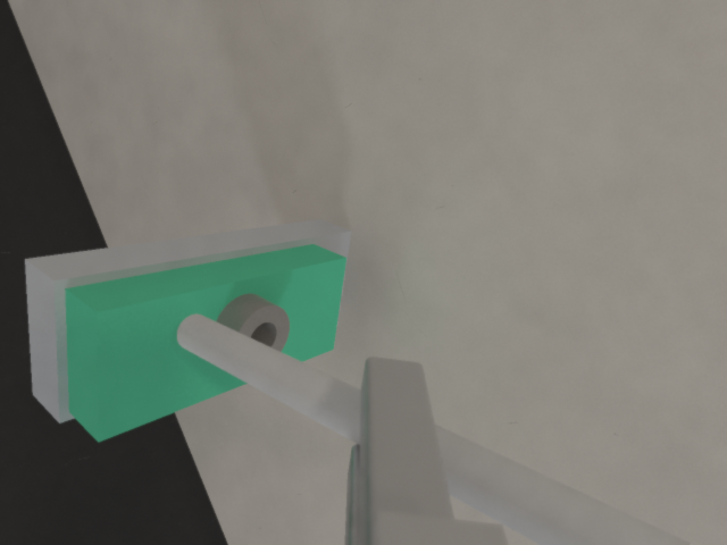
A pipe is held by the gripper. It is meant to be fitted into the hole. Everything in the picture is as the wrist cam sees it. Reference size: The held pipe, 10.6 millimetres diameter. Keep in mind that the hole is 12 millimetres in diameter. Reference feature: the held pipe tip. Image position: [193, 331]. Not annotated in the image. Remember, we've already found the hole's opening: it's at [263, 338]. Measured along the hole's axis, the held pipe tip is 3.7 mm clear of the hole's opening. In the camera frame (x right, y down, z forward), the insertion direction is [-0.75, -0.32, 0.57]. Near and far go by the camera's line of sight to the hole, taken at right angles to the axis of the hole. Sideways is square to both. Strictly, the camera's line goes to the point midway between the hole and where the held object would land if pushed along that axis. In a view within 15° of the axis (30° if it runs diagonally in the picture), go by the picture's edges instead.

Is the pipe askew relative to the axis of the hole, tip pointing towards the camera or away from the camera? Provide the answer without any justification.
away
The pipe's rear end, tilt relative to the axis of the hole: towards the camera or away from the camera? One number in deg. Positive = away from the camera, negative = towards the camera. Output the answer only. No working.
-6
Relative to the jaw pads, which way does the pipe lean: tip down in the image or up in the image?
down
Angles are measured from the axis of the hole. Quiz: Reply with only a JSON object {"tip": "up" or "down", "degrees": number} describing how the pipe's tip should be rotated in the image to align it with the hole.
{"tip": "up", "degrees": 4}
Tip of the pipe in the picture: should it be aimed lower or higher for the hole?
higher
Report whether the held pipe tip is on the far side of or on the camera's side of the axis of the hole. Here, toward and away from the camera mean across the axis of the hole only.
camera's side
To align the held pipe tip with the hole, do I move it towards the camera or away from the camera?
away
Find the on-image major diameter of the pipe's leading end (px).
37 px
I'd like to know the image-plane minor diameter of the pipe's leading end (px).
29 px
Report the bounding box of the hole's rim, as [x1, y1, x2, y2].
[249, 322, 276, 354]
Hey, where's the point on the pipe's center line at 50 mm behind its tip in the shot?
[312, 392]
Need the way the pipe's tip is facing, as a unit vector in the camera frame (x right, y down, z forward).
[-0.75, -0.21, 0.63]
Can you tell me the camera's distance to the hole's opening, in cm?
19.6 cm
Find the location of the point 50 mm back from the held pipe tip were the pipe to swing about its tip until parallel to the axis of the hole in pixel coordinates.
[315, 411]
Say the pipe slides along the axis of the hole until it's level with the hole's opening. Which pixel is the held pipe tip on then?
[186, 326]
